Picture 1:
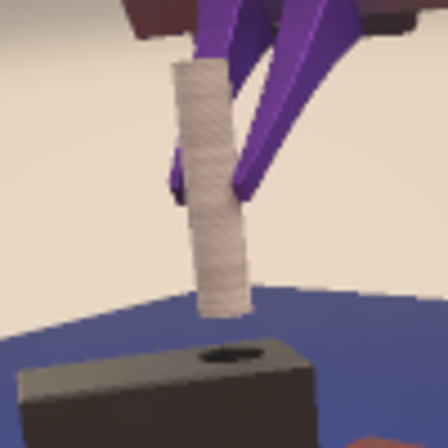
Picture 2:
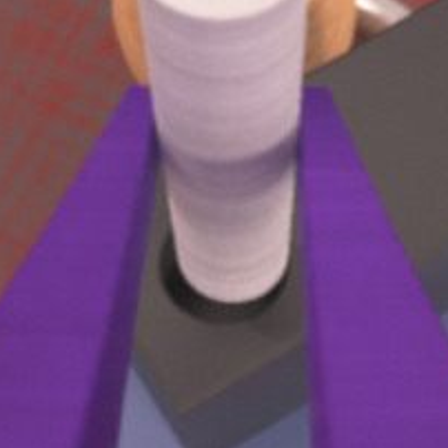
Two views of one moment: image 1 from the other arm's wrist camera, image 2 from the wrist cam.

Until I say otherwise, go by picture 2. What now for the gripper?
Move the grasped part 1.4 mm left and 2.4 mm to the far side. Then push it straight in.
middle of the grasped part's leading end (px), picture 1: [225, 312]
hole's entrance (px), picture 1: [231, 354]
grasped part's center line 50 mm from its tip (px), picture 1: [205, 121]
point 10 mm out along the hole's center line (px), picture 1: [228, 316]
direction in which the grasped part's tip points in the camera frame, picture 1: [0.10, 0.94, 0.31]
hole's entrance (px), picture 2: [222, 261]
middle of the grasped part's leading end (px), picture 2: [232, 250]
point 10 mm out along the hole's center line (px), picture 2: [220, 236]
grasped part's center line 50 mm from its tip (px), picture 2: [224, 49]
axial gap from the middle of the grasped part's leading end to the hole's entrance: 10.9 mm
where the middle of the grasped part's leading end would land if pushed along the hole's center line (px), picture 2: [234, 276]
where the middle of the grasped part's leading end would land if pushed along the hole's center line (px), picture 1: [229, 352]
